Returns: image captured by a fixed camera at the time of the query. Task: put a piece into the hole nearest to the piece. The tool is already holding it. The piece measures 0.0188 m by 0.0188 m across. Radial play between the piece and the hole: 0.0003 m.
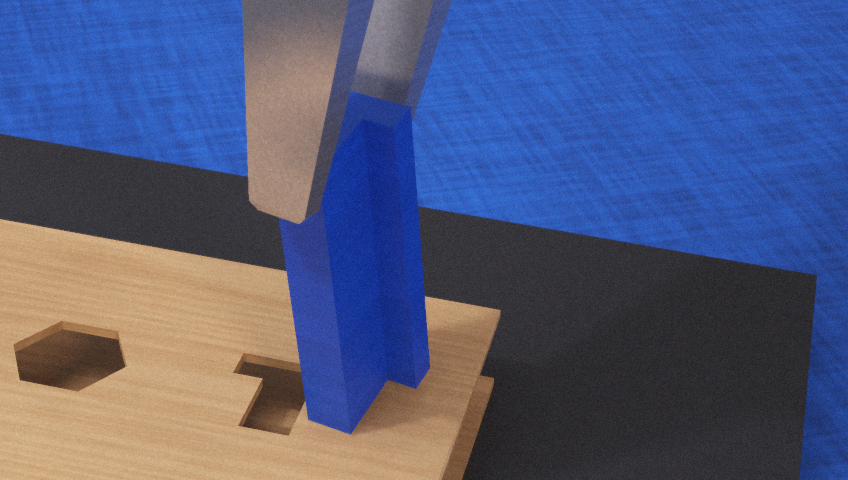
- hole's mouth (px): (280, 396)
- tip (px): (355, 388)
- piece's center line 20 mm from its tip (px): (346, 304)
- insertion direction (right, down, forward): [-0.06, 0.84, 0.54]
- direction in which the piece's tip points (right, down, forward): [0.05, 0.74, 0.67]
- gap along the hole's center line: 2 mm
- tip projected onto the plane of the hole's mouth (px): (355, 398)
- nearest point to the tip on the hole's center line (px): (280, 386)
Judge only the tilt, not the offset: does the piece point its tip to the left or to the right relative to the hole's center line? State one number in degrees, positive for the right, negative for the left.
6.6
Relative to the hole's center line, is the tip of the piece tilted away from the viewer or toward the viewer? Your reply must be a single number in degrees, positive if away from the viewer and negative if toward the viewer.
9.3
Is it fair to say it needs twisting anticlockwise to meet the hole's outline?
Yes
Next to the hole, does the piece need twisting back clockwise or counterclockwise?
counterclockwise
